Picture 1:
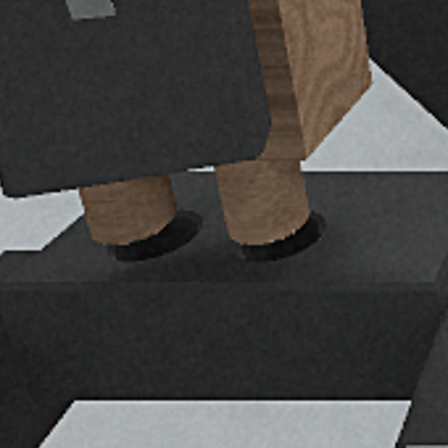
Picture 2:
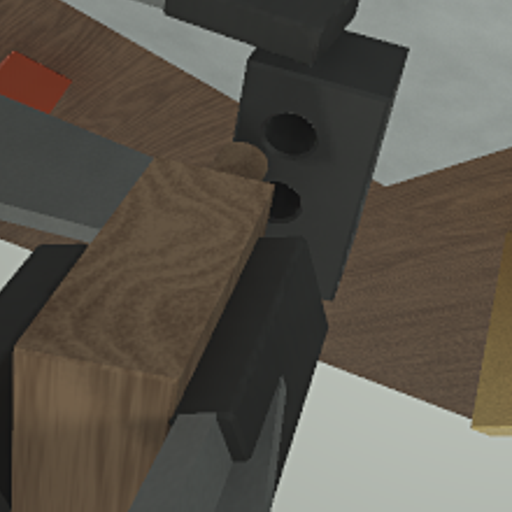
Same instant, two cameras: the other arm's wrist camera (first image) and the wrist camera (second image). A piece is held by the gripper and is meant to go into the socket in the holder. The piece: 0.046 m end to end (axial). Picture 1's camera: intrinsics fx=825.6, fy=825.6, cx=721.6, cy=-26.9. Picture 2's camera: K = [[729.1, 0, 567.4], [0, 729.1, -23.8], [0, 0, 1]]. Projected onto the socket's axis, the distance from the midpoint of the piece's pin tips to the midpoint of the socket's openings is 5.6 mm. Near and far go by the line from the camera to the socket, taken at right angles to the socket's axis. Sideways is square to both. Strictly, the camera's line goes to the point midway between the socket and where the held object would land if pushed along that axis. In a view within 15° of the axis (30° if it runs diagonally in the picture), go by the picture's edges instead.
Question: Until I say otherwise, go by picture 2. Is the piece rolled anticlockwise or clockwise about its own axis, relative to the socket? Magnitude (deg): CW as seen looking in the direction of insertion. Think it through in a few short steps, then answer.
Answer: Across its tip, its midline runs from (213, 188) to (261, 199)
Matched to the socket, that would run from (213, 188) to (261, 199)
So it's rolled about 0°
Answer: 0°
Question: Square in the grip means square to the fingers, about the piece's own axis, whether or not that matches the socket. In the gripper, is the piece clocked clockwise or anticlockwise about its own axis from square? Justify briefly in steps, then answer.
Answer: Across its tip, its midline runs from (213, 188) to (261, 199)
Square in the fingers, that would run from (214, 194) to (261, 193)
So it's rolled about 21° clockwise
Answer: Clockwise
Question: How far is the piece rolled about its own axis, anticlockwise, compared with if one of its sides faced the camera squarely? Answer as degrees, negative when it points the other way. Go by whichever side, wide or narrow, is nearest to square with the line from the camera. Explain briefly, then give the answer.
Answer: Across its tip, its midline runs from (213, 188) to (261, 199)
Square to the camera, that would run from (214, 184) to (259, 203)
So it's rolled about 13° anticlockwise
Answer: 13
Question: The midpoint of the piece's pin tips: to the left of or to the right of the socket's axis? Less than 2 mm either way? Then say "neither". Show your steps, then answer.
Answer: Tip at (237, 194), socket at (281, 170)
Gap along the axis ≈ 5.6 mm
Pushed straight in, it lands at (249, 172)
Its miss has a component of 27.1 px to the left
Scale that way ≈ 5.62 px/mm
Offset = 27.1 / 5.62 = 4.8 mm
Answer: Left
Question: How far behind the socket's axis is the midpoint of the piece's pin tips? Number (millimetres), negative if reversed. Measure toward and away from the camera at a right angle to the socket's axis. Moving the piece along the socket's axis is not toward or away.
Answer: 3.5
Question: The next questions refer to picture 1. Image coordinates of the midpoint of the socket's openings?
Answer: (219, 234)
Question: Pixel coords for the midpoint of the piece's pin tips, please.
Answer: (203, 225)
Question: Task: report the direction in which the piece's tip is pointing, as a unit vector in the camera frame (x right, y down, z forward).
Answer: [0.00, 0.94, 0.33]
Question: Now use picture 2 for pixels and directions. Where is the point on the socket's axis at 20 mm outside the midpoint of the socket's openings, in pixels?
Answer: (237, 255)
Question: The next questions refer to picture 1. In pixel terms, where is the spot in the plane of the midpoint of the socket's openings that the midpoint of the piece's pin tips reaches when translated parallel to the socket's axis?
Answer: (213, 263)
